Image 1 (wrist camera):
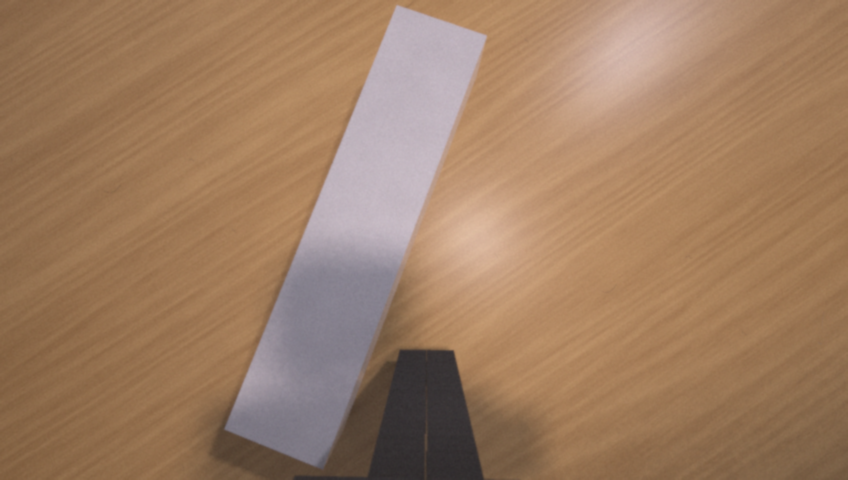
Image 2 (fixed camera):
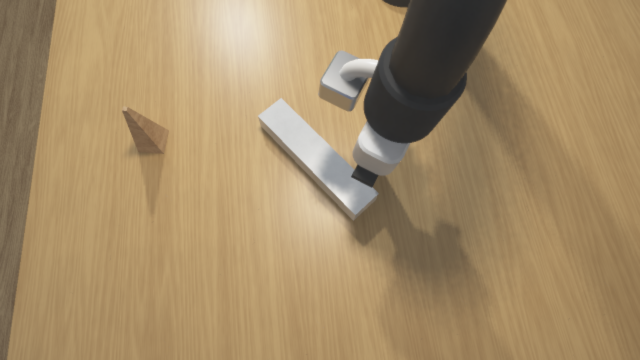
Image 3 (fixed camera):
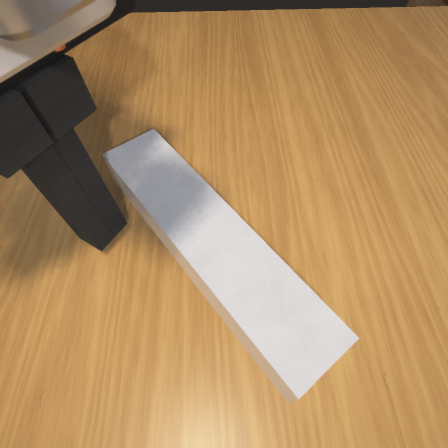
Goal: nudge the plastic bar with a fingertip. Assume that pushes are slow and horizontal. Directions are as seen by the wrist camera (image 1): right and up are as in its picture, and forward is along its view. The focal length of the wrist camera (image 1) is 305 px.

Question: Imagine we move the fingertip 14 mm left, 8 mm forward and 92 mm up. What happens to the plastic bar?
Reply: It slides, and turns counterclockwise by about 10° (seen from above).
